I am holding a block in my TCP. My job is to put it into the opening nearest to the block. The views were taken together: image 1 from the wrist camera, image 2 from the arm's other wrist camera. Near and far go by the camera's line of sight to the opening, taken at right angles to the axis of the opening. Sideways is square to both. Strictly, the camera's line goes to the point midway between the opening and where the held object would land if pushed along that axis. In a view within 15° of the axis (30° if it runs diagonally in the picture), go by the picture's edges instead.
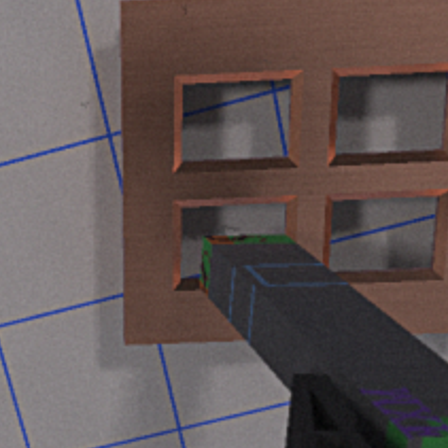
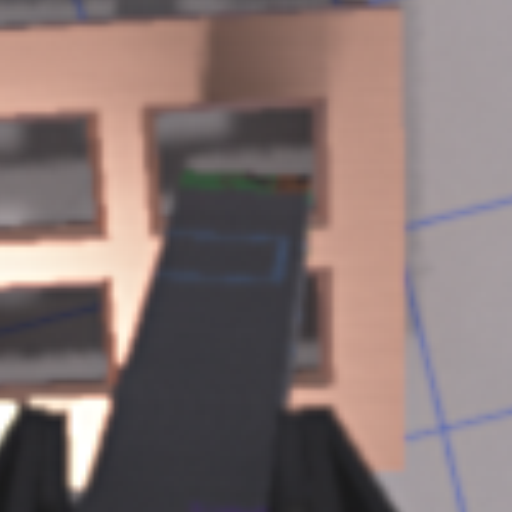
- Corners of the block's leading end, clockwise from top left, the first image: (203, 235), (285, 234), (280, 285), (199, 287)
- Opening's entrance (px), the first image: (234, 244)
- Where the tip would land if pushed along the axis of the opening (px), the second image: (243, 171)

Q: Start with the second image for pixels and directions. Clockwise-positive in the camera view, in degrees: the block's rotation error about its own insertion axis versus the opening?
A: 3°

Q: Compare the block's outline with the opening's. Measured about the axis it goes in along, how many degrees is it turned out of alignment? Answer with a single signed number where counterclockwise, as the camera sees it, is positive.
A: -3 degrees
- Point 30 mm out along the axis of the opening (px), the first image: (264, 293)
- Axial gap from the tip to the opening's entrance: 13 mm
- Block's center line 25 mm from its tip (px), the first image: (288, 305)
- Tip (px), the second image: (247, 209)
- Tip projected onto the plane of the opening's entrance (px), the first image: (230, 242)
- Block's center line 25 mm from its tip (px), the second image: (227, 302)

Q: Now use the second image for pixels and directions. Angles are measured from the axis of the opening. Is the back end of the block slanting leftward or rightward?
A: It slants leftward.

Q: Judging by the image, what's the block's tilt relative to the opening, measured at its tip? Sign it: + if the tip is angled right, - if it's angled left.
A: 7°
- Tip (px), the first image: (242, 260)
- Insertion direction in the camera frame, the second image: [0.00, -0.42, 0.91]

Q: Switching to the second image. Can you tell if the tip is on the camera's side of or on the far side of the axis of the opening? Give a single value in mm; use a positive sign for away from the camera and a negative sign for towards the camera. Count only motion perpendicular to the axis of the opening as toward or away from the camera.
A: 0
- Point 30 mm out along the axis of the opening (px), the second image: (246, 269)

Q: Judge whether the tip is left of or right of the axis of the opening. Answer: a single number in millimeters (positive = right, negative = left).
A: 1

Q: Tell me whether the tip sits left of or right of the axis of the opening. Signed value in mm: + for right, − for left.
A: 1
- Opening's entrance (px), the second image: (237, 168)
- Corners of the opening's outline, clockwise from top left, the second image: (154, 118), (314, 110), (317, 217), (161, 225)
